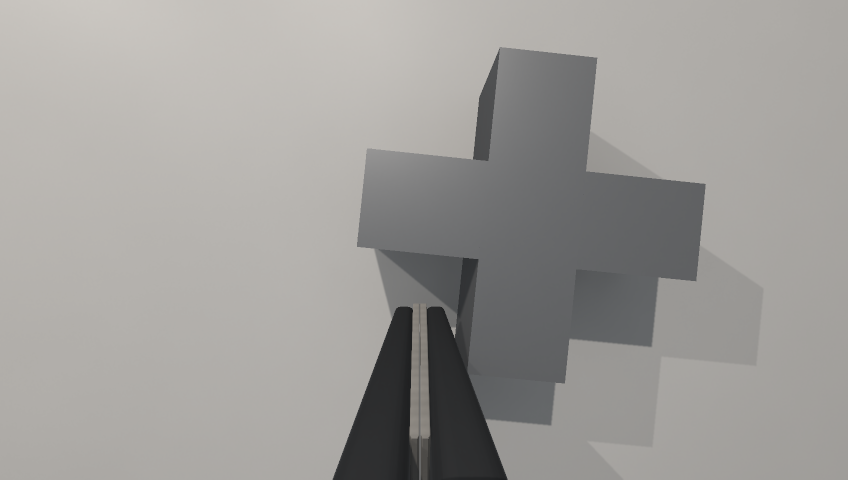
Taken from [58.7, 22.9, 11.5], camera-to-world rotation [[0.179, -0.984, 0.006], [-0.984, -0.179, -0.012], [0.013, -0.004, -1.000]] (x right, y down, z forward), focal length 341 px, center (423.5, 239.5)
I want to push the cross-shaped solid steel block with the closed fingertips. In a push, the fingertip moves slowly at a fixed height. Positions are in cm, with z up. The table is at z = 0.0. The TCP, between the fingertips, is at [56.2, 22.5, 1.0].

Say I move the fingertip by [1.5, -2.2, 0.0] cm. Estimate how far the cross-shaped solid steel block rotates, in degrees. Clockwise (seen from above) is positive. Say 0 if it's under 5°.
-24

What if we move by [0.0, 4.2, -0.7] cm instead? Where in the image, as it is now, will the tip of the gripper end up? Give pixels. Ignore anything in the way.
[293, 295]
